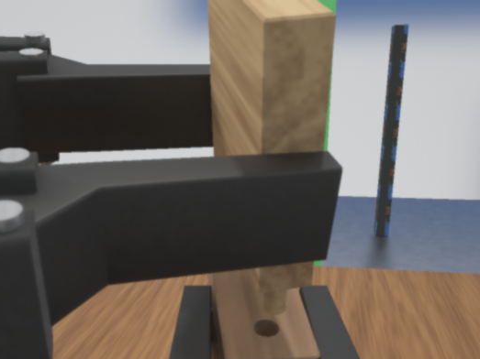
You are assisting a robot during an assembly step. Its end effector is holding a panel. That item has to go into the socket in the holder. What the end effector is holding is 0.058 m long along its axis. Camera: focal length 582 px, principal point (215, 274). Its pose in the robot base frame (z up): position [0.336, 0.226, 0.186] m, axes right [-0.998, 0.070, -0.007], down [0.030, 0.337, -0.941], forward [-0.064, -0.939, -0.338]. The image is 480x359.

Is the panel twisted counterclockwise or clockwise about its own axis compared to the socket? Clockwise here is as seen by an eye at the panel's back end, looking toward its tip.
Counterclockwise
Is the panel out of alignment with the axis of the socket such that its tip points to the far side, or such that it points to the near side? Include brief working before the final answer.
If it were straight, the panel would be seen about 54° from end-on
It's seen about 52° from end-on
Its back end leans 54 - 52 = 2° to the near side, so its tip points to the far side
=> Far side
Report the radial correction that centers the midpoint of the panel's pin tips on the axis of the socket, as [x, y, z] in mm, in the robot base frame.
[-0.2, 0.0, 0.0]
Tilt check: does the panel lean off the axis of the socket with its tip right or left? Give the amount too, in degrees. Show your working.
Tip at (256, 268)
50 mm back along its center line: (260, 35)
If it were straight, that would be at (273, 31)
The difference has a component of 12.8 px left
At about 5.9 px/mm, that's 12.8 / 5.9 = 2.2 mm
Its back end leans asin(2.2 / 50) = 3° that way, so its tip points right
=> 3 deg right
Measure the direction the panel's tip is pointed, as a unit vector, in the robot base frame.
[-0.05, -0.32, -0.95]
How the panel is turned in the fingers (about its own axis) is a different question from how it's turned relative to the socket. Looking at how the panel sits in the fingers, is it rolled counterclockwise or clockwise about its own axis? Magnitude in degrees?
0 deg
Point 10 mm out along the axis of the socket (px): (258, 251)
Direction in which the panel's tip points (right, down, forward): [0.03, 0.78, 0.62]
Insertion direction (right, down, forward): [-0.01, 0.80, 0.59]
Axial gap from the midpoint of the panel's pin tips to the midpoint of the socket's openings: 5.5 mm
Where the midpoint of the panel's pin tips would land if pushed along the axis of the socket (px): (255, 287)
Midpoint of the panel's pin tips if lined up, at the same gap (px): (257, 268)
